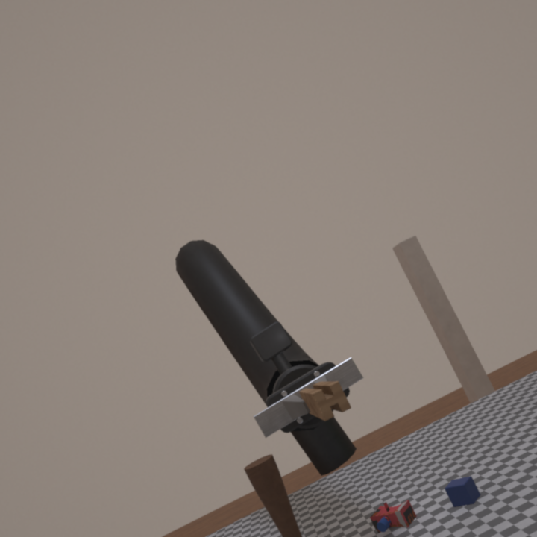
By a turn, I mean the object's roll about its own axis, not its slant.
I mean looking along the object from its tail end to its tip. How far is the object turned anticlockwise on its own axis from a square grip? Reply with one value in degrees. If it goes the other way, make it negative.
5
